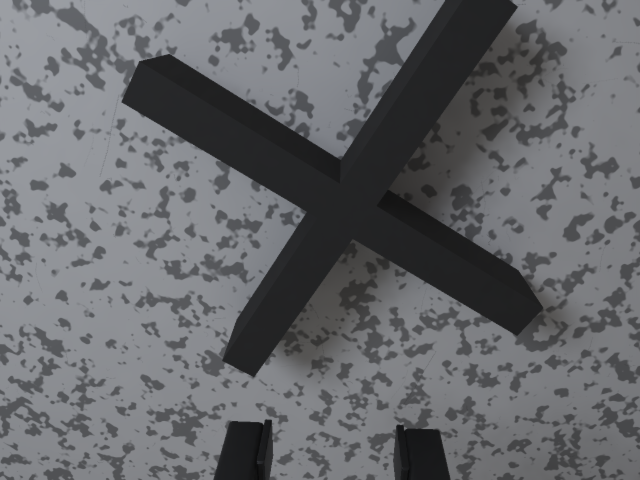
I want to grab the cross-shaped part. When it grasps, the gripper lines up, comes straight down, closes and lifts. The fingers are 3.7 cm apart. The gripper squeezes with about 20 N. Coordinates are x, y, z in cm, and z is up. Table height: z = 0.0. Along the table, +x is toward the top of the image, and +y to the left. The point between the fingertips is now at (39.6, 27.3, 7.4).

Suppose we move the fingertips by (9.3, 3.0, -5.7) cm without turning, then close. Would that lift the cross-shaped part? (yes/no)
no
